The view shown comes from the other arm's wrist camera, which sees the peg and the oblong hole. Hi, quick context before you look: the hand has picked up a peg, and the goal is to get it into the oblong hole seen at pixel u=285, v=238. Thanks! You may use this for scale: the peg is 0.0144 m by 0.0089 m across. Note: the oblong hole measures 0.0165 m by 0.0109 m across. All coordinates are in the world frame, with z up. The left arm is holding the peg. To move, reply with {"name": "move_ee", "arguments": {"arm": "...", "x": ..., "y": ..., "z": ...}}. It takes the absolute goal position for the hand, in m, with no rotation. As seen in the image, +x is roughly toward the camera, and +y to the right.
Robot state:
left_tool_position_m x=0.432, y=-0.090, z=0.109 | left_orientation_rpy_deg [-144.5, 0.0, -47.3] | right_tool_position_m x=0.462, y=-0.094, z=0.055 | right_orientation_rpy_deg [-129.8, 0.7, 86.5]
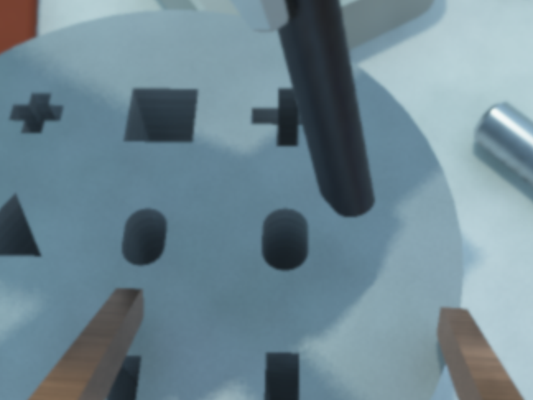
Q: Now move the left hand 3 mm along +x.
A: {"name": "move_ee", "arguments": {"arm": "left", "x": 0.435, "y": -0.090, "z": 0.109}}
